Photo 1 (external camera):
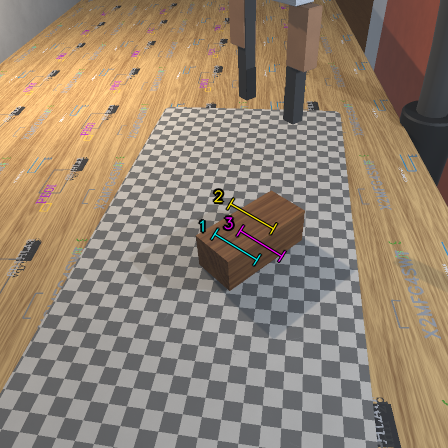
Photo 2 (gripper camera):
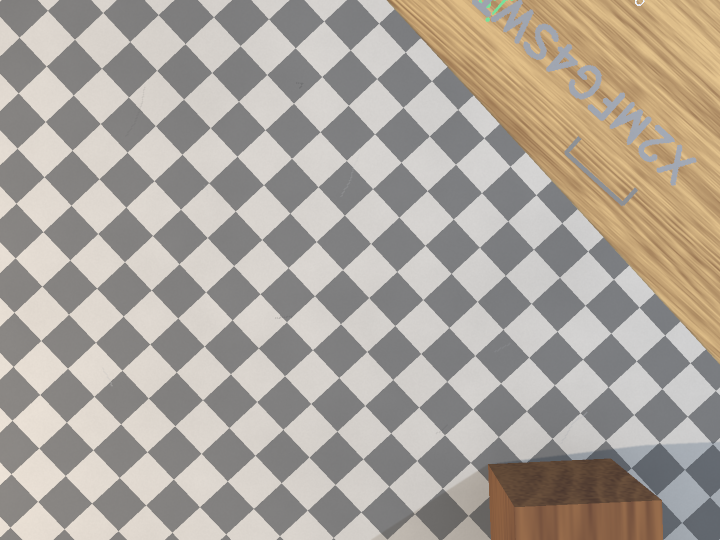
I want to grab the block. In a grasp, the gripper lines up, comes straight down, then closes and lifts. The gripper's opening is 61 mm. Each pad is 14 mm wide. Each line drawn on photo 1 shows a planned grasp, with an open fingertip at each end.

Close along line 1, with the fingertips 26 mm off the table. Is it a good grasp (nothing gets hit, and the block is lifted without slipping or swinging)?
Yes.

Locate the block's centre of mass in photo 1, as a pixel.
(251, 237)
